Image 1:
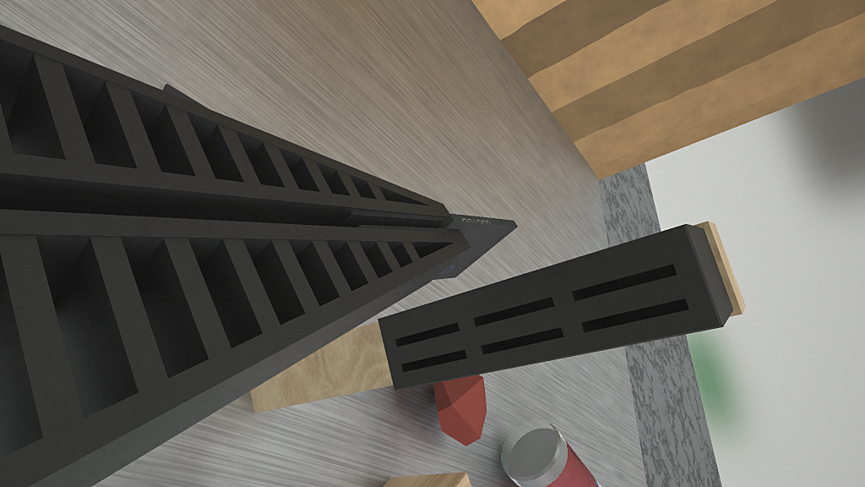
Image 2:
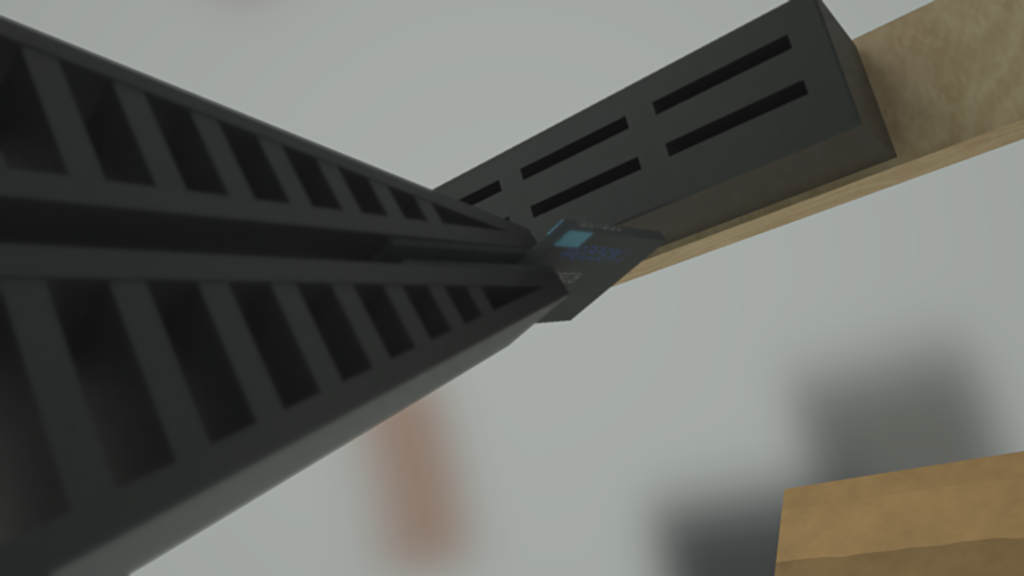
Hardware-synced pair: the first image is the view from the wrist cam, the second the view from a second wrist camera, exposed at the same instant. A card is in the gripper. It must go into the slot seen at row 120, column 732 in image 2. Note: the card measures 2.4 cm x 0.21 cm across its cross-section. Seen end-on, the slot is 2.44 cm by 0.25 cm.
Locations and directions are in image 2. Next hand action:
Roll the card 19° clockwise, as seen from its back end. Shift the card 31 mm toward the top of the picture and 13 mm to the near side. Then guide it straight in.
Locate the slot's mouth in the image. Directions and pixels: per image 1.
(426, 335)
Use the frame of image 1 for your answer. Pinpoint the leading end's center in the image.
(483, 250)
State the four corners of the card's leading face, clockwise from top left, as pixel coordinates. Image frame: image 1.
(452, 271), (514, 220), (518, 226), (455, 277)
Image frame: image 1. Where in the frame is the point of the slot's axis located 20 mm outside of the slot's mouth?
(383, 346)
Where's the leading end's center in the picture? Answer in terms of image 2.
(614, 277)
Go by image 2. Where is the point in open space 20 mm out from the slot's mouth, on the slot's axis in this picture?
(686, 94)
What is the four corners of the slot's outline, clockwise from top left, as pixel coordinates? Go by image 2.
(664, 143), (803, 79), (808, 94), (669, 157)
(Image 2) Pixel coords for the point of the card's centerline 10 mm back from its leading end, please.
(586, 277)
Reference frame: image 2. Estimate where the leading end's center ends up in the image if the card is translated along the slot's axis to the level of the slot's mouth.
(619, 277)
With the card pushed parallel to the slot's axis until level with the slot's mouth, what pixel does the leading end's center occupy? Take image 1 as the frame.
(487, 250)
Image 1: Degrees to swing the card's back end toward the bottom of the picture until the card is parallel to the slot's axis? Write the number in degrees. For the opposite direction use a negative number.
0
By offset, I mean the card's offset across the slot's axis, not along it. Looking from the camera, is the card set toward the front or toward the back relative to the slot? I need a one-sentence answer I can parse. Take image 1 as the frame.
It is set toward the front.
